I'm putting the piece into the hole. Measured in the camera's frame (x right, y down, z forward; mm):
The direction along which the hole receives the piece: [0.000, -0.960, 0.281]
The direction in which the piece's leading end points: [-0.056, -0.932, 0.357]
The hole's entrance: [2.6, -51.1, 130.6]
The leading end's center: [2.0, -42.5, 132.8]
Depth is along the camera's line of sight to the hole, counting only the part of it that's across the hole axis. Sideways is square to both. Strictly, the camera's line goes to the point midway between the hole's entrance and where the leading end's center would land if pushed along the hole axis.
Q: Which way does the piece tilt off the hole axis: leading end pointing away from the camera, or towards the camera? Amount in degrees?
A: 5 degrees away
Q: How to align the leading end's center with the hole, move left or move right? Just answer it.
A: Right
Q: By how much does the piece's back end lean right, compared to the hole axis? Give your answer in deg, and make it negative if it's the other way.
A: 3
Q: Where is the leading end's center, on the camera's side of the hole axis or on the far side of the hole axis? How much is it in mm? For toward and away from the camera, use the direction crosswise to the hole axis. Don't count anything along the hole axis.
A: 4 mm to the far side
